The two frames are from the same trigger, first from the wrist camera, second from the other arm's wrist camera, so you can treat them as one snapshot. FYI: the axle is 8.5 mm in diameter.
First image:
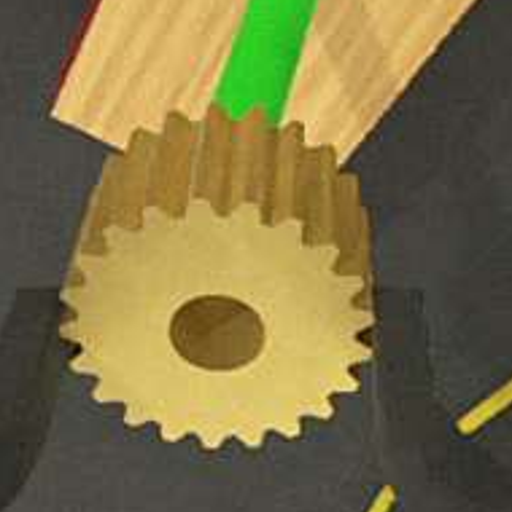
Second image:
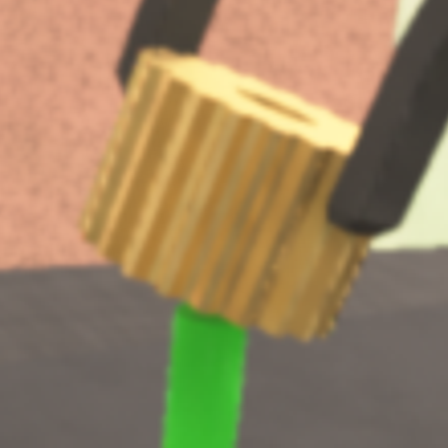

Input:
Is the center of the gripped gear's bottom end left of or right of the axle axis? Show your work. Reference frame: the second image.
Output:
Leading end at (204, 277), axle at (211, 312)
Gap along the axis ≈ 4.8 mm
Pushed straight on, it lands at (200, 319)
Its miss has a component of 10.2 px left
Scale that way ≈ 8.81 px/mm
Offset = 10.2 / 8.81 = 1.2 mm
=> Left
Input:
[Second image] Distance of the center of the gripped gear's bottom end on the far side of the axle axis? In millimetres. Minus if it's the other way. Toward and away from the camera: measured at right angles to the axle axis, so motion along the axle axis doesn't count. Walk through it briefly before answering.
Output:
The second image: leading end at (204, 277), axle at (211, 312)
The first image: leading end at (229, 228), axle at (224, 177)
Let g be the gap along the axis, d the offset away from the second image's camera, and s the offset to the right in the second image
s ≈ -1.2 mm
In the second image it looks 3.7 mm out along the axis: 0.96 g + 0.29 d = 3.7
In the first image it looks 2.2 mm across the axis (right is positive): -0.9 d + 0.44 s = 2.2
Solving: g = 4.8 mm, d = -3.0 mm
=> -3.0
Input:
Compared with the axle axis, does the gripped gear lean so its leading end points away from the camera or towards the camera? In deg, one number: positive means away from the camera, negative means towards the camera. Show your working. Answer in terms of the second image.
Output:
If it were straight, the gripped gear would be seen about 74° from end-on
It's seen about 77° from end-on
Its rear end leans 77 - 74 = 3° away from the camera, so its leading end points towards the camera
=> -3
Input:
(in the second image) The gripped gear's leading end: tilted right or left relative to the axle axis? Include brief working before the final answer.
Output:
Leading end at (204, 277)
10 mm back along its center line: (240, 191)
If it were straight, that would be at (213, 185)
The difference has a component of 27.7 px right
At about 9.25 px/mm, that's 27.7 / 9.25 = 3.0 mm
Its rear end leans asin(3.0 / 10) = 17° that way, so its leading end points left
=> Left
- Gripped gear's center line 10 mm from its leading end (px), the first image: (223, 279)
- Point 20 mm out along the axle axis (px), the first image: (180, 314)
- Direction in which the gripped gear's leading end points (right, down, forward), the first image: [0.00, -0.62, 0.79]
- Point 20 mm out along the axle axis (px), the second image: (229, 130)
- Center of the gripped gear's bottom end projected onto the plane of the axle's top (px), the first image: (239, 198)
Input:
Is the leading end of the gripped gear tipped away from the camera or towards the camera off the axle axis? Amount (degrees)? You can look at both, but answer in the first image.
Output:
17° away
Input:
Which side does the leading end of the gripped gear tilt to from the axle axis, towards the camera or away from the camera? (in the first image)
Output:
Away
